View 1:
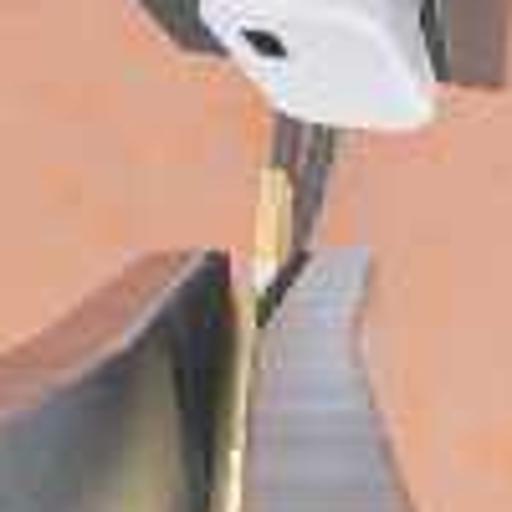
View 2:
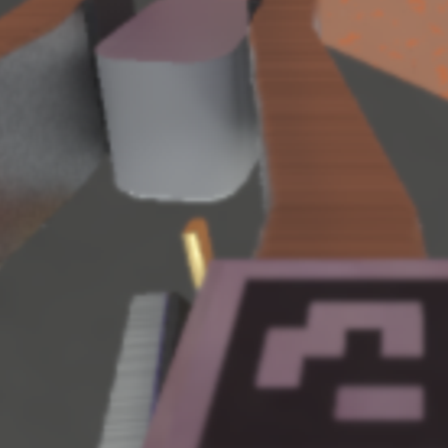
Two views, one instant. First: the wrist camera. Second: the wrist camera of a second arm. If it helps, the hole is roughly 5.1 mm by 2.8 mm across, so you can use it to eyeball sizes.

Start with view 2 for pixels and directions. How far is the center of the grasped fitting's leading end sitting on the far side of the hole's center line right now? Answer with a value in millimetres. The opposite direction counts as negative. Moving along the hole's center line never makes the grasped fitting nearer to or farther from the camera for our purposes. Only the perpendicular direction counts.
3.7

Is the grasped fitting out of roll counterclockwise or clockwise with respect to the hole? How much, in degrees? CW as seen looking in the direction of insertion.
Hard to tell from this view: probably between 13° clockwise and 35° counterclockwise. A closer look or another angle would help.

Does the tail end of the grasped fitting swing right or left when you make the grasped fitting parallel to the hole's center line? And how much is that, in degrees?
Left, 5°

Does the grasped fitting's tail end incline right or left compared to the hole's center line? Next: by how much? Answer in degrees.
Right, 5°

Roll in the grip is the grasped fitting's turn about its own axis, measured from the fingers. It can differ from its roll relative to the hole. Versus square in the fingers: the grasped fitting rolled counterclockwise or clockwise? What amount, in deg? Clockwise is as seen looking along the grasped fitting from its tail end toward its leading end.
Can't tell exactly from this view: somewhere between 40° clockwise and 9° counterclockwise. A closer look or another angle would help.

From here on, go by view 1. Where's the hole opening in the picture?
(265, 44)

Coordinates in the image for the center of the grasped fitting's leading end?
(277, 179)

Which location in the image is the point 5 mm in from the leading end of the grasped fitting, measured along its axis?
(273, 230)

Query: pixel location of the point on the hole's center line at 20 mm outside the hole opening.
(226, 255)

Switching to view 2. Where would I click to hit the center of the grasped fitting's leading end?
(194, 226)

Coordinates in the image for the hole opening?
(163, 175)

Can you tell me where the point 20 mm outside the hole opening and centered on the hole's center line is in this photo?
(179, 294)

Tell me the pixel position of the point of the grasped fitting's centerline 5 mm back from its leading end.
(200, 255)

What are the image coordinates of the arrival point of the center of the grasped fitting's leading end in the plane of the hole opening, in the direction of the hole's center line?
(186, 159)

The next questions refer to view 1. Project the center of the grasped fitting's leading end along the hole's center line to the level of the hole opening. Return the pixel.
(297, 68)
